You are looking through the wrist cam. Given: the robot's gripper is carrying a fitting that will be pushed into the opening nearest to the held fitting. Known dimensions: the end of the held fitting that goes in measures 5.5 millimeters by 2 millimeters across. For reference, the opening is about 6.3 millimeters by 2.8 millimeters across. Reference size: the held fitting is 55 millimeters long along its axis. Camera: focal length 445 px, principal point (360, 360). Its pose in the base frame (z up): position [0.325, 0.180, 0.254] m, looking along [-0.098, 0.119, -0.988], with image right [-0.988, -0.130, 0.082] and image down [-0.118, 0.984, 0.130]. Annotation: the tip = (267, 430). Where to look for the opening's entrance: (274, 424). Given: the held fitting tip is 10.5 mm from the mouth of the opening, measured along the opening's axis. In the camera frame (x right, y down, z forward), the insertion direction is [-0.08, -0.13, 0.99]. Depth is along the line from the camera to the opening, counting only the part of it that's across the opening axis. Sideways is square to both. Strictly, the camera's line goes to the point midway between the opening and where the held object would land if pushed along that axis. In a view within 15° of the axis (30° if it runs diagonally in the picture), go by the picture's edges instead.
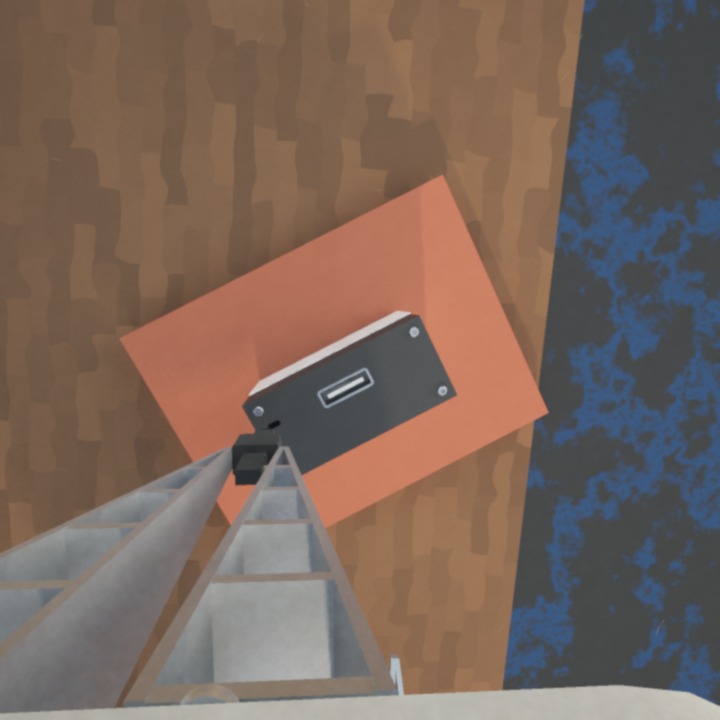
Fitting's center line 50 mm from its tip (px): (250, 472)
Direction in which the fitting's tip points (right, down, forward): [-0.10, -0.10, 0.99]
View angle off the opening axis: 17 degrees
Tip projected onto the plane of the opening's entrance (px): (270, 424)
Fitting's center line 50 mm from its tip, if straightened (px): (247, 476)

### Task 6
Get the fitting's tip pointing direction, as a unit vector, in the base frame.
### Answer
[0.01, 0.03, -1.00]

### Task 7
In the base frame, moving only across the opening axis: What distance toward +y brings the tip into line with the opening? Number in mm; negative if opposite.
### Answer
0

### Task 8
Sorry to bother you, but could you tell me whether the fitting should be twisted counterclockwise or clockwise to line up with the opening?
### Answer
Counterclockwise

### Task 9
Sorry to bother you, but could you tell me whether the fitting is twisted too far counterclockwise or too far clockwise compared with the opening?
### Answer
Clockwise

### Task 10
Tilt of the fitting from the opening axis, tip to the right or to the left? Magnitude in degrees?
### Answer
0 degrees

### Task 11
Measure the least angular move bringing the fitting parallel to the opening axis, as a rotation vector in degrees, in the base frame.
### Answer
[-2, 1, 0]

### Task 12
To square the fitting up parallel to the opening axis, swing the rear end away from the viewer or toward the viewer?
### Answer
Away

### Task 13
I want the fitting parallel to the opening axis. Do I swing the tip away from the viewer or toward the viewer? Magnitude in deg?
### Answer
Toward, 2 degrees
